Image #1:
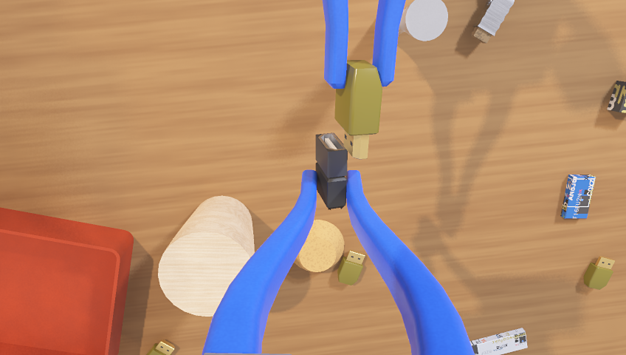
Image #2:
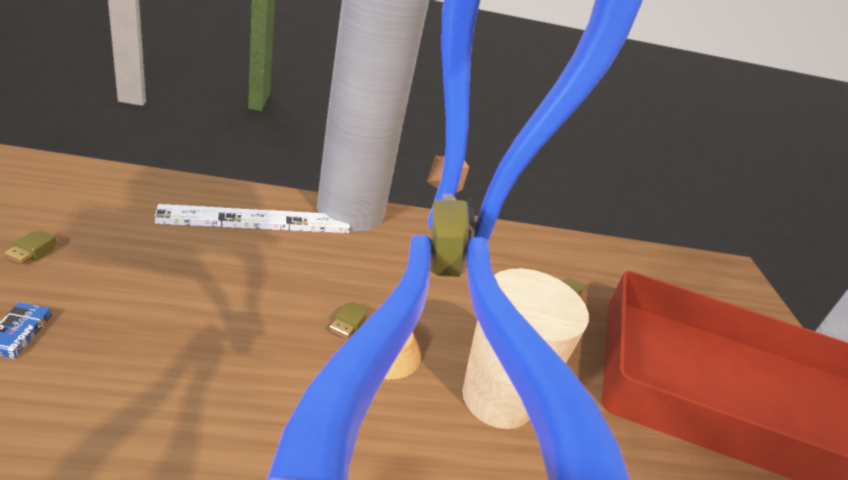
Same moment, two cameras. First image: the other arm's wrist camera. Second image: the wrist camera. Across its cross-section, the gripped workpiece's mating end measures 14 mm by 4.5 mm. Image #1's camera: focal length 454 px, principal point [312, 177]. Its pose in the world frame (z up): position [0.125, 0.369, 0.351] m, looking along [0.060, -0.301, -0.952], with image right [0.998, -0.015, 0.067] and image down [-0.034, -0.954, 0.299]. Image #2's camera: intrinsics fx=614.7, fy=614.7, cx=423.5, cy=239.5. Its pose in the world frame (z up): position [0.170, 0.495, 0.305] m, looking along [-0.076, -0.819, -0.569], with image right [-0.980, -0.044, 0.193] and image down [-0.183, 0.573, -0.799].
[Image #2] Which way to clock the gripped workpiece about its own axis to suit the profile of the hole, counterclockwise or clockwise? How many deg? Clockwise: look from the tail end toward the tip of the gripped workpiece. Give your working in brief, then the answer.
Across its tip, its midline runs from [442, 213] to [456, 214]
Matched to the hole, that would run from [442, 214] to [456, 214]
So it's rolled about 1° clockwise
Answer: 1° counterclockwise
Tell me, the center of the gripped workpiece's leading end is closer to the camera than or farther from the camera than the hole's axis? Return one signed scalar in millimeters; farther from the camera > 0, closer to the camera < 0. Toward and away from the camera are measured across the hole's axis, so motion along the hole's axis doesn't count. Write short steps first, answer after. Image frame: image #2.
Image #2: tip at [449, 214], hole at [463, 244]
Image #1: tip at [354, 151], hole at [331, 141]
Let g be the gap along the axis, d the offset away from image #2's camera, and s the offset to the right in image #2
s ≈ -3.7 mm
In image #2 it looks -10.1 mm out along the axis: 0.45 g + 0.89 d + 0.02 s = -10.1
In image #1 it looks -3.2 mm out along the axis: 0.93 g + 0.35 d - 0.15 s = -3.2
Solving: g = 0.2 mm, d = -11.4 mm
Answer: -11.4
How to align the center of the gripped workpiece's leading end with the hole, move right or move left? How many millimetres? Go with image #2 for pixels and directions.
3.7 mm right
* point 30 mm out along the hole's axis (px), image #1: [332, 57]
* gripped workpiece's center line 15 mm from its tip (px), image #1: [356, 108]
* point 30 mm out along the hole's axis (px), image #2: [468, 292]
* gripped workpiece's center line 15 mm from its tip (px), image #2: [449, 234]
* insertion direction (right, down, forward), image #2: [0.01, -0.44, 0.90]
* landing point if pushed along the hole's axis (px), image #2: [449, 213]
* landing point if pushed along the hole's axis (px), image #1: [354, 152]
